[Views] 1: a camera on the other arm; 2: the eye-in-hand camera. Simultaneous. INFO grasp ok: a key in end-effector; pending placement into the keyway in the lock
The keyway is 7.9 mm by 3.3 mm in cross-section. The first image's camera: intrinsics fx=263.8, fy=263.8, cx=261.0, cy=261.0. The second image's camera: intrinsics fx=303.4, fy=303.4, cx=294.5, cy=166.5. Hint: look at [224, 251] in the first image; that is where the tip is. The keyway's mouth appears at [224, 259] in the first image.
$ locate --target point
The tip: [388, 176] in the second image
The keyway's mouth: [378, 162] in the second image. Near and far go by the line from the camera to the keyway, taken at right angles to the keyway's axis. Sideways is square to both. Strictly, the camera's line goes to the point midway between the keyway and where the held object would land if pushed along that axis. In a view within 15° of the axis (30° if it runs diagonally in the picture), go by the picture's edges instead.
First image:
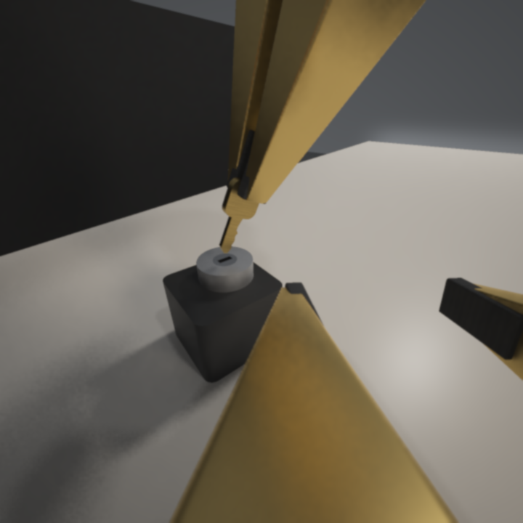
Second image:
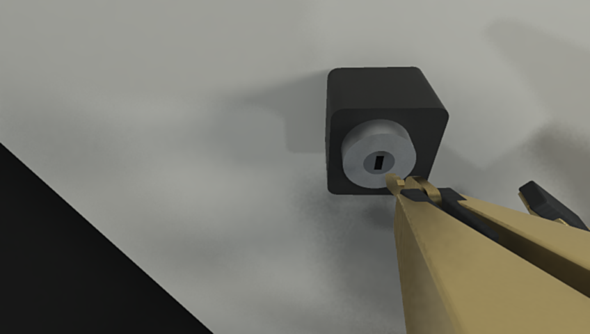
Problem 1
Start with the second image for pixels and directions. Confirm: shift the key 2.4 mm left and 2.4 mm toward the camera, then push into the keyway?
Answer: Not yet. Swing the key's rear end 13.3° left and 18.6° away from the camera, pivoting on its tip. Then make that move, and push it straight in.
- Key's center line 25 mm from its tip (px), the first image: [240, 207]
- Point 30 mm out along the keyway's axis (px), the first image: [220, 207]
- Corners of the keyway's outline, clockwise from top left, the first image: [217, 260], [229, 256], [232, 258], [220, 263]
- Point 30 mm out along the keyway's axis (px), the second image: [392, 217]
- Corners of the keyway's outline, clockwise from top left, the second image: [376, 155], [384, 155], [381, 169], [373, 169]
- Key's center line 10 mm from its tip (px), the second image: [397, 185]
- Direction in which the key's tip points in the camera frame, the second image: [-0.06, -0.33, 0.94]
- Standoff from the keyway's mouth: 6.9 mm
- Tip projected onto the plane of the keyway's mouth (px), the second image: [385, 165]
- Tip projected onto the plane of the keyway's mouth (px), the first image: [225, 262]
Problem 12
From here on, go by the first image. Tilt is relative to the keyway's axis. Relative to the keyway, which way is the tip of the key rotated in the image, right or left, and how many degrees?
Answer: Left, 22.3 degrees
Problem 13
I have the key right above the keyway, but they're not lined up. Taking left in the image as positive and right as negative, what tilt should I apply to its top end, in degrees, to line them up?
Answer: 22.3°
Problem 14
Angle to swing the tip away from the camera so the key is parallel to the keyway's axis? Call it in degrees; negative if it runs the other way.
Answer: 4.4
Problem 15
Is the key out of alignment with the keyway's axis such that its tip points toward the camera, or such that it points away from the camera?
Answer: Toward
